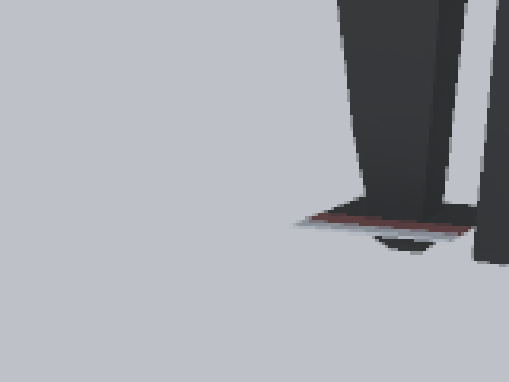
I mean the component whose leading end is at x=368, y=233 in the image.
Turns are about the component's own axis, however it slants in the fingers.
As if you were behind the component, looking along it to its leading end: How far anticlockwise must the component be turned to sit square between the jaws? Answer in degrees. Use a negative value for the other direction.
3
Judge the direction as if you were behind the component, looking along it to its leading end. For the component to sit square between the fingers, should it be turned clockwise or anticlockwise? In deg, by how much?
3° anticlockwise
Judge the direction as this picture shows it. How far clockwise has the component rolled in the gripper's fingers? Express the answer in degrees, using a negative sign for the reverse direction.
-3
